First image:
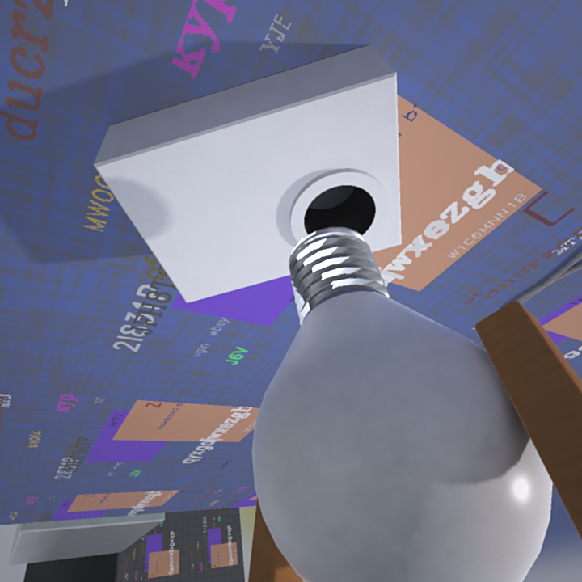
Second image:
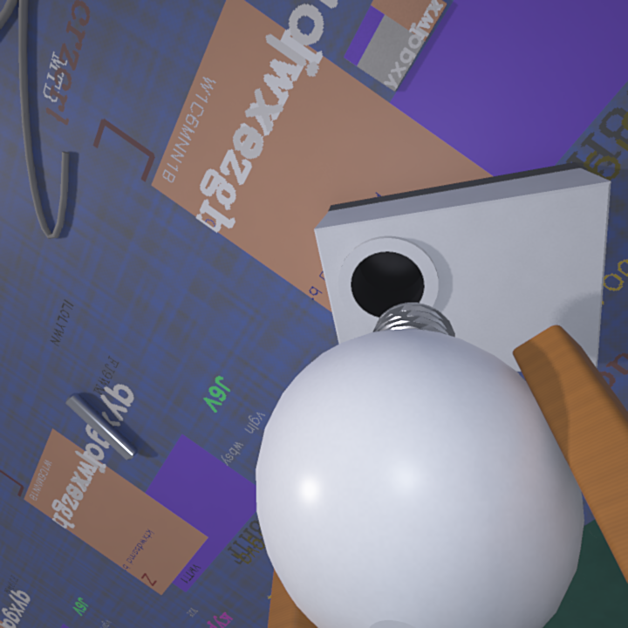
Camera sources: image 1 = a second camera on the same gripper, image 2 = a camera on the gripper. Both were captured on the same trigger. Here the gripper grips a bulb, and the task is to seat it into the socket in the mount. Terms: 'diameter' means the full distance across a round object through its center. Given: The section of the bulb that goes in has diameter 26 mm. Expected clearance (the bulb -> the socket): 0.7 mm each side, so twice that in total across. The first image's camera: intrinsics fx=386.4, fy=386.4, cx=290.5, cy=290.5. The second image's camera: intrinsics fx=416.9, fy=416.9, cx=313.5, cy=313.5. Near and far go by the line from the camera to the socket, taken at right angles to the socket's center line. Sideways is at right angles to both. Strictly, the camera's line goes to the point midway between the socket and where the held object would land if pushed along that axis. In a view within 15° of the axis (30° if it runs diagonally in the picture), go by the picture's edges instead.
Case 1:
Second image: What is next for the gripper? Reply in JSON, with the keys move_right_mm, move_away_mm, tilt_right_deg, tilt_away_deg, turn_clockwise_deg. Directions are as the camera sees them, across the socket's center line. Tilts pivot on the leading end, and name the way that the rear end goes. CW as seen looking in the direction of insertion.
{"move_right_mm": -10.6, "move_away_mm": -5.4, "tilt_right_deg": 0, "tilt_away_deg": 3, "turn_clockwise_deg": 0}
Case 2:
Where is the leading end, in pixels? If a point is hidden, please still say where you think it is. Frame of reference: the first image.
(328, 257)
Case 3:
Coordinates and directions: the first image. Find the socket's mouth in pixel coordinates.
(339, 217)
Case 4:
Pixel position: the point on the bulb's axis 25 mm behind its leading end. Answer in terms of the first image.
(348, 320)
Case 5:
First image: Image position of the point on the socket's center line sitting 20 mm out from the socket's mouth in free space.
(353, 252)
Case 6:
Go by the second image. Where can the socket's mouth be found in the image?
(386, 286)
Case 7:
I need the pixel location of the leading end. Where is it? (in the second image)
(412, 337)
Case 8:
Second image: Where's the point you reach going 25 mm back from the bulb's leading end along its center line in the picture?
(410, 380)
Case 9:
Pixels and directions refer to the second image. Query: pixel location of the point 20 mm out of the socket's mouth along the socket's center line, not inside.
(382, 309)
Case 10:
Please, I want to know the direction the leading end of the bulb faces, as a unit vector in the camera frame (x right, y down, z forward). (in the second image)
[0.23, -0.40, 0.89]
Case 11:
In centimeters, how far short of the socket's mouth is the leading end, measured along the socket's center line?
2.7 cm
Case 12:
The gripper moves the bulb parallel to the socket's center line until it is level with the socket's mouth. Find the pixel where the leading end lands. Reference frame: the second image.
(414, 302)
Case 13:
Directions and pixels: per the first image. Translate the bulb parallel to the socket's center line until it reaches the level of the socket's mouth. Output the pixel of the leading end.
(312, 208)
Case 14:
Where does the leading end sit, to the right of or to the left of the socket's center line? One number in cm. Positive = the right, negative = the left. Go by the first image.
-0.8
